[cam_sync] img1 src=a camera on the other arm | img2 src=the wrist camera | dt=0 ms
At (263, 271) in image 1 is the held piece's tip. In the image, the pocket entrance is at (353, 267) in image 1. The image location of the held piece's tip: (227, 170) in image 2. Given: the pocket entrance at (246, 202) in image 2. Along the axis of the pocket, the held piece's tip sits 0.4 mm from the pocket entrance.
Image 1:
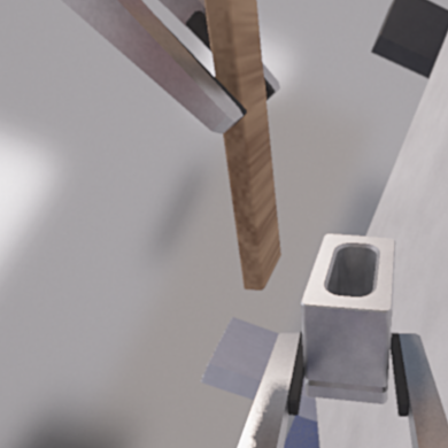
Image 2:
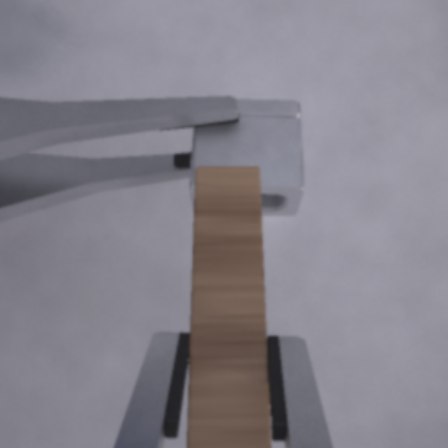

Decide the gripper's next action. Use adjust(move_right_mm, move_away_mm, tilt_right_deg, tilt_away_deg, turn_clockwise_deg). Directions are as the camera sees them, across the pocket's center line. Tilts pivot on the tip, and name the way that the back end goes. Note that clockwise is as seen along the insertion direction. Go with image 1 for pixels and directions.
adjust(23.1, 0.2, 1, -2, 1)
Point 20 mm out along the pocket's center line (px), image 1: (354, 197)
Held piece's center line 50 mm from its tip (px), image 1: (240, 70)
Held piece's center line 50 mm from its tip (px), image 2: (228, 378)
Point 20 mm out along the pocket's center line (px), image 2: (245, 269)
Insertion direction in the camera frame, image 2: [0.01, -0.87, 0.49]
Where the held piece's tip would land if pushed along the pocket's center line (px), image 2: (227, 168)
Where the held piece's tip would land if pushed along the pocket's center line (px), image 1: (264, 273)
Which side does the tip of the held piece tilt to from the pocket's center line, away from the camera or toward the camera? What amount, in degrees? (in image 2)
Away, 2 deg
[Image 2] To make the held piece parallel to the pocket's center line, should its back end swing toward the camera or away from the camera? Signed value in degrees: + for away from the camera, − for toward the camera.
2
